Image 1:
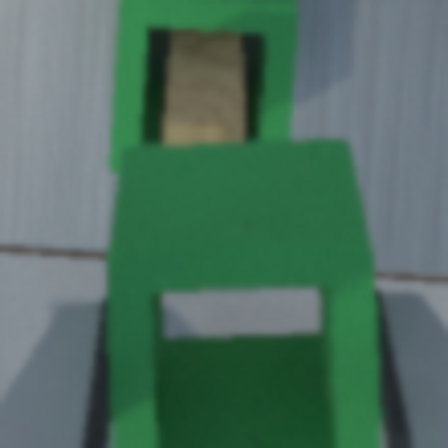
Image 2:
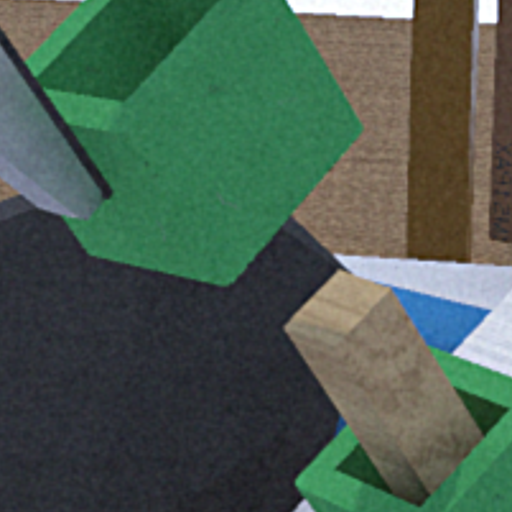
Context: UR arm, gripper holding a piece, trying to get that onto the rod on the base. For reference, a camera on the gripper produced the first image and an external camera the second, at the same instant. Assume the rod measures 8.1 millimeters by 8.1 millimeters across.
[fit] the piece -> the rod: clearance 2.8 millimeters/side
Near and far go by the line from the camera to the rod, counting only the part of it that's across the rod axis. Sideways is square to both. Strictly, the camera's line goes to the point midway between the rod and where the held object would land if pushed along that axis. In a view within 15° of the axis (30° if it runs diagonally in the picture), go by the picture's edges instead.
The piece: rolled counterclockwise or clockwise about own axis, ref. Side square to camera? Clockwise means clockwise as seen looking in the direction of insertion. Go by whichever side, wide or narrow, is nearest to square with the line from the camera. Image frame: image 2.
counterclockwise

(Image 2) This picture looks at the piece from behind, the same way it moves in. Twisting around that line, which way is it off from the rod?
Counterclockwise.

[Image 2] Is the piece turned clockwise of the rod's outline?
No.

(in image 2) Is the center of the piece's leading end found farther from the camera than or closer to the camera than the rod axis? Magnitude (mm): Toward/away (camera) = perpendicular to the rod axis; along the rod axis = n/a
closer, 1.9 mm

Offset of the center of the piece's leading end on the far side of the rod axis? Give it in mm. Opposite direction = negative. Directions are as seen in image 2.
-1.9

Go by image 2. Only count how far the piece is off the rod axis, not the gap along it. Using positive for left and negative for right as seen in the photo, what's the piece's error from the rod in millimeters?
+2.8 mm
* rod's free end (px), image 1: (202, 166)
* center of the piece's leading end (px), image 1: (239, 256)
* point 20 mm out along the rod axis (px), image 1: (201, 272)
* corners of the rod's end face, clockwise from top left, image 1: (165, 123), (245, 128), (240, 209), (159, 203)
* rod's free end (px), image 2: (336, 307)
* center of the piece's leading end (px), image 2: (225, 192)
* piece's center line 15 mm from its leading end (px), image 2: (143, 67)
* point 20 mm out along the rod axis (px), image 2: (237, 152)
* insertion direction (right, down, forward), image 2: [0.43, 0.67, 0.61]
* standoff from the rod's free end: 18.3 mm
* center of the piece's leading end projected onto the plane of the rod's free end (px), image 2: (318, 333)
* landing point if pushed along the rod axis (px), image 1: (236, 161)
